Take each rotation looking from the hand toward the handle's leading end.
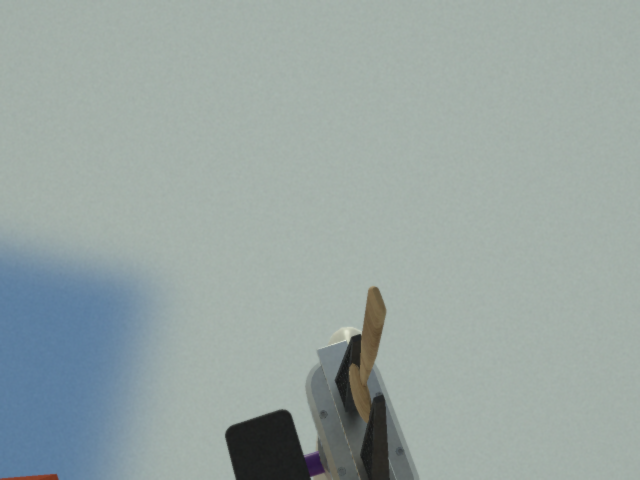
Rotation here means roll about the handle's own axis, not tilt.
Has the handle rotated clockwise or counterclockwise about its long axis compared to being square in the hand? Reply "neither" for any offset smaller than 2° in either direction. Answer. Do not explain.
neither
